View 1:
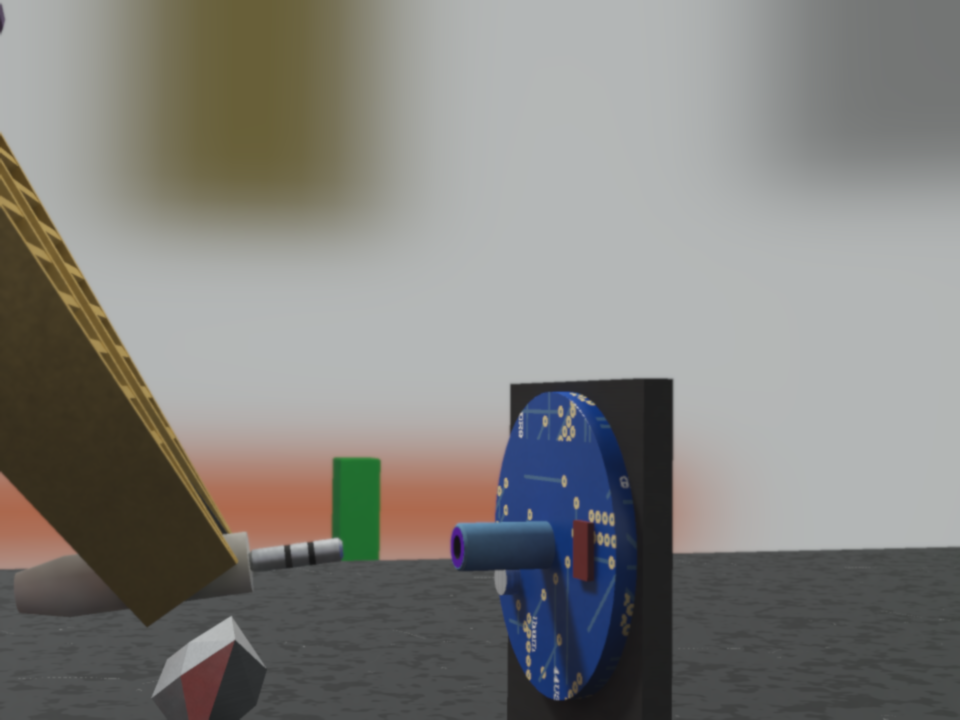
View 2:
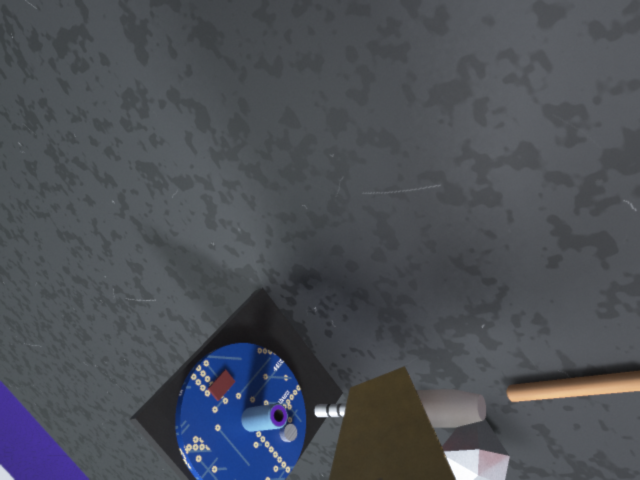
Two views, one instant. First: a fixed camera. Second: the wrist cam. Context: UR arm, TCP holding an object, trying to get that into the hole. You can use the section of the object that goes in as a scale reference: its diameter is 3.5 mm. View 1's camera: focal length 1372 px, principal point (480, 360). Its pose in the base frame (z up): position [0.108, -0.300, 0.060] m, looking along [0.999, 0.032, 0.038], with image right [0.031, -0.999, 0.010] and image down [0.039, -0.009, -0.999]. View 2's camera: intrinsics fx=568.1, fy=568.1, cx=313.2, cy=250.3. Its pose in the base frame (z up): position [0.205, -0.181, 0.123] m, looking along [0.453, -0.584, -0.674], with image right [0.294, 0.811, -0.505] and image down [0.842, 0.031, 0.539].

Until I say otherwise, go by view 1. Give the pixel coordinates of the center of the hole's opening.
(457, 547)

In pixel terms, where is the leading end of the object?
(342, 549)

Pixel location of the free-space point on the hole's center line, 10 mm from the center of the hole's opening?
(395, 548)

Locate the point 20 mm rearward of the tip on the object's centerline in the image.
(209, 567)

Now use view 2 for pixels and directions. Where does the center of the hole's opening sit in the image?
(278, 415)

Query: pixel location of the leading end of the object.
(317, 410)

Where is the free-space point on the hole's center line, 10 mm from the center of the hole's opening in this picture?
(298, 412)

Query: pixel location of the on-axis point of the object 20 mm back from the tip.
(379, 409)

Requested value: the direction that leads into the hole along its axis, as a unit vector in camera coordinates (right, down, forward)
[-0.64, 0.29, 0.71]

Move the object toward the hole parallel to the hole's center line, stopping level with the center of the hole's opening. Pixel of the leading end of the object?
(278, 415)

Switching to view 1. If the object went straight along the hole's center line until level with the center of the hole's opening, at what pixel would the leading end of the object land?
(457, 546)

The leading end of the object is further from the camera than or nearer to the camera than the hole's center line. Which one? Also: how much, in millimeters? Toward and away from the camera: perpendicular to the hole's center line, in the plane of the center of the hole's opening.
0 mm

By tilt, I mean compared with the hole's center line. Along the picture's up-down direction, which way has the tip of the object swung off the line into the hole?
Upward

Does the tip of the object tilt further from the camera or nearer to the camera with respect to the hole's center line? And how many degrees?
14 degrees nearer

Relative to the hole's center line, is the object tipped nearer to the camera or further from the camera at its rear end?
further
